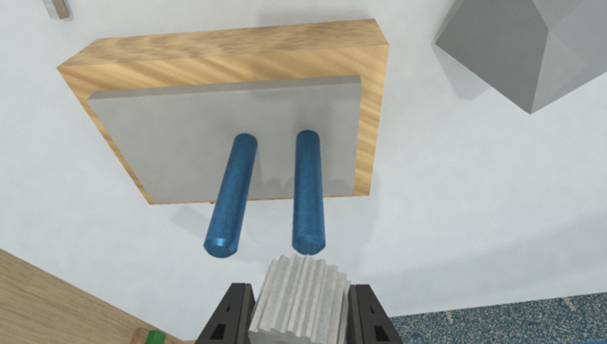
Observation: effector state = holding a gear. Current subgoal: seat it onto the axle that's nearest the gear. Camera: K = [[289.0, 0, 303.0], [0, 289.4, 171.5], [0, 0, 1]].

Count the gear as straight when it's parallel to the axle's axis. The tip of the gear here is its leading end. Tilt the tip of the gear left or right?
Left

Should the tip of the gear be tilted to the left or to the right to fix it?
The tip should be tilted to the left.

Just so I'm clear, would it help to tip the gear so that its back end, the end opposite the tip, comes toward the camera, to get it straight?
No

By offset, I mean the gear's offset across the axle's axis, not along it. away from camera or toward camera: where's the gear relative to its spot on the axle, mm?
toward camera, 2.7 mm

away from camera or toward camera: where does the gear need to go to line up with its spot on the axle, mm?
away from camera, 2.7 mm

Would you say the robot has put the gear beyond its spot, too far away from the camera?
No
